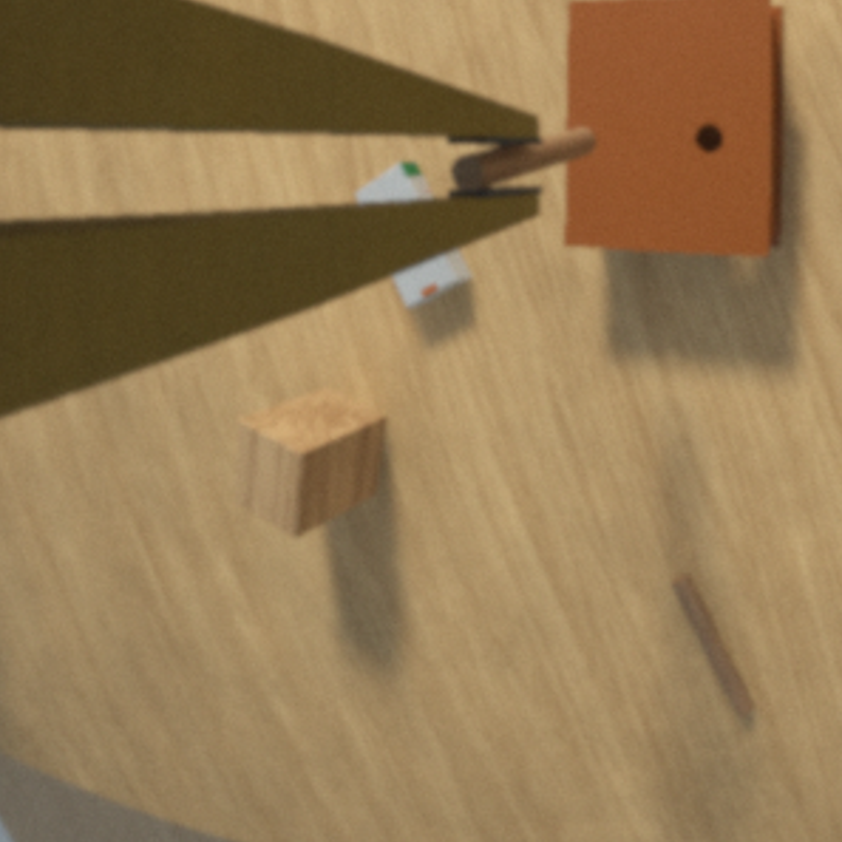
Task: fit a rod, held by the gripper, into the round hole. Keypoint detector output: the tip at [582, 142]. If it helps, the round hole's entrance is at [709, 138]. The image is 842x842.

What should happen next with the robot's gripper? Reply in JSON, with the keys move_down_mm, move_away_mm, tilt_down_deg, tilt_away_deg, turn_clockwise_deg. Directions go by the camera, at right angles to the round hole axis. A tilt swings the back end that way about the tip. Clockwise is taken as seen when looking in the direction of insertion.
{"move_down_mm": -2.2, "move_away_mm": -24.2, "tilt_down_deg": -6, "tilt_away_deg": 0, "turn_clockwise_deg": 0}
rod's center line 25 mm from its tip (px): [538, 154]
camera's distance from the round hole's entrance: 22.2 cm
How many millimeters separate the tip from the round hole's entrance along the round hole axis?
Unclear from nearly end-on: about 23 to 46 mm. A side view would settle it.
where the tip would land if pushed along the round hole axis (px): [622, 143]
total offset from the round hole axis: 24 mm
